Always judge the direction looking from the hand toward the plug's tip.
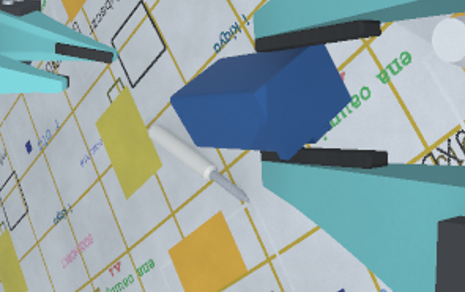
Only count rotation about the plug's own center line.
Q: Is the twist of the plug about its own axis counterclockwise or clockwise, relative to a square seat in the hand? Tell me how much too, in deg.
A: 31 degrees counterclockwise

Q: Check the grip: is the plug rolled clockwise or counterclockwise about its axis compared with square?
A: Counterclockwise
